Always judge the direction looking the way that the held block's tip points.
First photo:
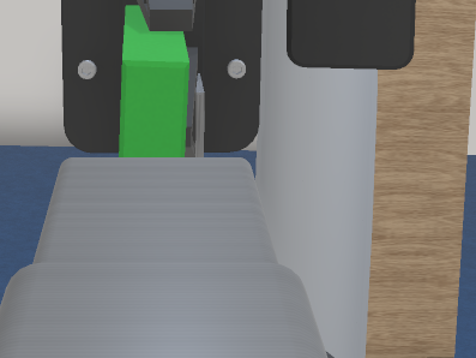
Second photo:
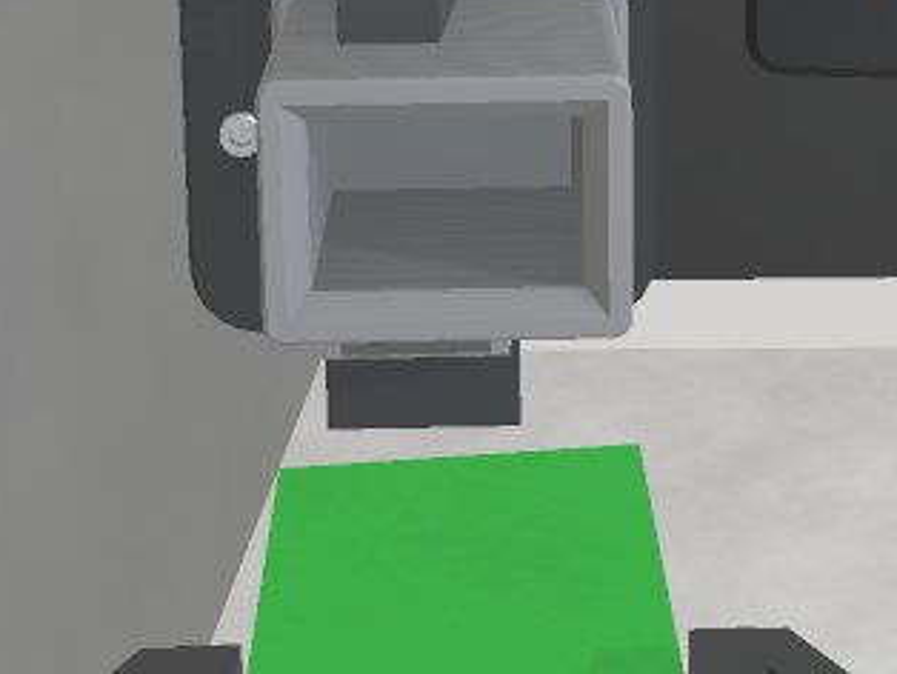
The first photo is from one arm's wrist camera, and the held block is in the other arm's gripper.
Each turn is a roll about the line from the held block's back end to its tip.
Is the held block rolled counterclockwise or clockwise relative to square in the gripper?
counterclockwise
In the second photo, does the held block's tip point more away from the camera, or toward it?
away
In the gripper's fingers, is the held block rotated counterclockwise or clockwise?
counterclockwise
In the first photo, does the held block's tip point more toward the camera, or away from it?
toward
